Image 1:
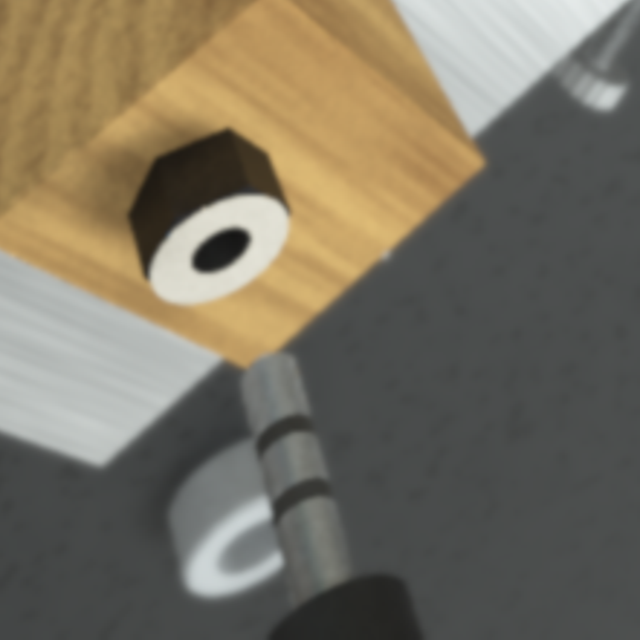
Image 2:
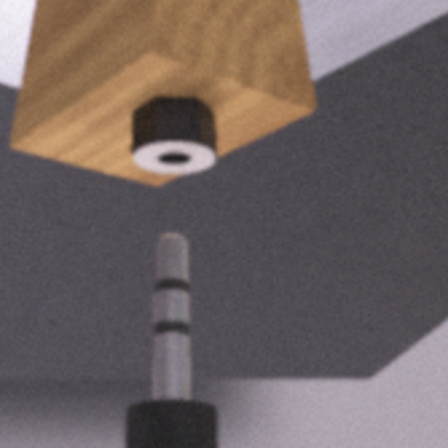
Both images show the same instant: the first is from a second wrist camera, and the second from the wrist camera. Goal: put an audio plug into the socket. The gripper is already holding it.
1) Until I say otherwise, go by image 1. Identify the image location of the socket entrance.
[221, 249]
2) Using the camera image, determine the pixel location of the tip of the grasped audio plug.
[266, 365]
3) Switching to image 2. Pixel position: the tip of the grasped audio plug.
[171, 237]
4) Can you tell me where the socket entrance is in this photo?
[174, 158]
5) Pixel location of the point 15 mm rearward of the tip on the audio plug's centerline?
[171, 424]
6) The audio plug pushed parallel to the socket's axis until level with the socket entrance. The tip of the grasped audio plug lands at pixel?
[171, 160]
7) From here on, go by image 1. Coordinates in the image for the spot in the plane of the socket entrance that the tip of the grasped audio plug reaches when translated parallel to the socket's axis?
[228, 251]
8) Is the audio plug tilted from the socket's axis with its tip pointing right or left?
right
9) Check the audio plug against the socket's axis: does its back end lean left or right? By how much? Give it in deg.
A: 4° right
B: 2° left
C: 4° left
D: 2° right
C
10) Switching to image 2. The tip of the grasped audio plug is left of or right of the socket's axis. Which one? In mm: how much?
left, 0.3 mm
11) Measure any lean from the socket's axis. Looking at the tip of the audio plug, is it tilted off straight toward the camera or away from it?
Away
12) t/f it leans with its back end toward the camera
true
